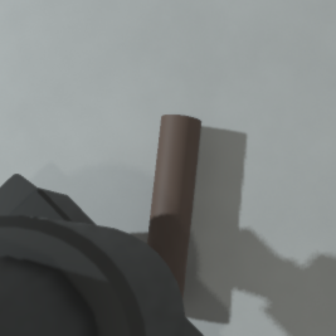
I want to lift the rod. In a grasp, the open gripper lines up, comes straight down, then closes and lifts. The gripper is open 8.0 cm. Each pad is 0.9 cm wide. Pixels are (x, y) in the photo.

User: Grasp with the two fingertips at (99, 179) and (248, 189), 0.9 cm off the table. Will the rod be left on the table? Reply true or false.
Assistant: false
